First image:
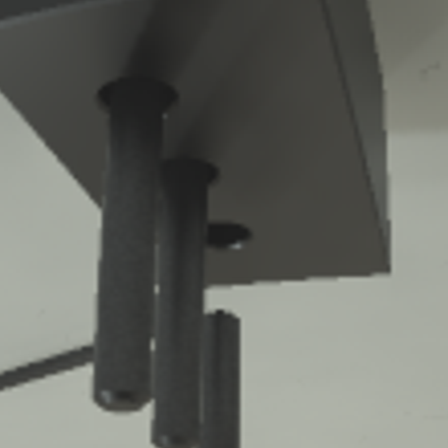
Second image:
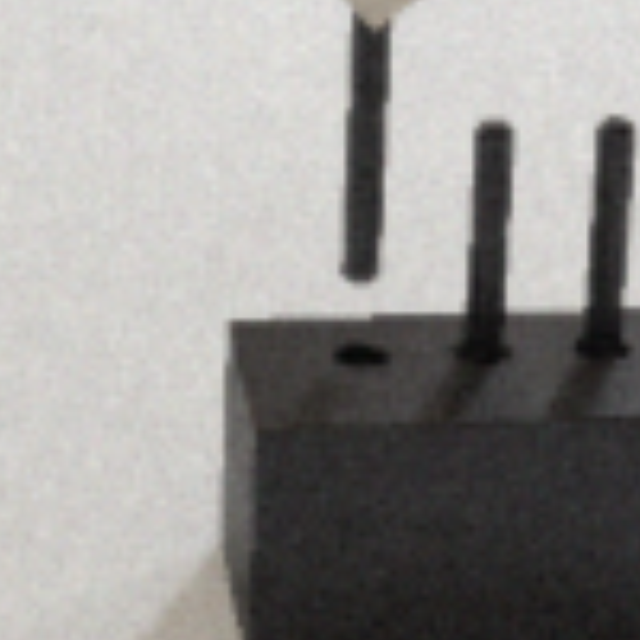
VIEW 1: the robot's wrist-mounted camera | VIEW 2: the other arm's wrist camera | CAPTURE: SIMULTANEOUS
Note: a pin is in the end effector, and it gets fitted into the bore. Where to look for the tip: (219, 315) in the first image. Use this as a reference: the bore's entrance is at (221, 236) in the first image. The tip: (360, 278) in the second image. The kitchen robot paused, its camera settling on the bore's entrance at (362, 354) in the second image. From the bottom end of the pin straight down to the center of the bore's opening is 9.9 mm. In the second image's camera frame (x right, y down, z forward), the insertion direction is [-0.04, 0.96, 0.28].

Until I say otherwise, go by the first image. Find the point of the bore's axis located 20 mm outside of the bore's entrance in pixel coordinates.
(218, 399)
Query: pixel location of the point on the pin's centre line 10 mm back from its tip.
(218, 399)
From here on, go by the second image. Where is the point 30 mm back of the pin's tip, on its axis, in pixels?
(370, 38)
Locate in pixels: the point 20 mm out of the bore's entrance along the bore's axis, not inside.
(369, 199)
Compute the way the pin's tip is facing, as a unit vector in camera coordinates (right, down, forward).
[-0.04, 0.96, 0.28]
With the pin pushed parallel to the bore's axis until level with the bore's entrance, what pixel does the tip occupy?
(357, 354)
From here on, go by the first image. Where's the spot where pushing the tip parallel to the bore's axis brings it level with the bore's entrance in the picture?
(221, 238)
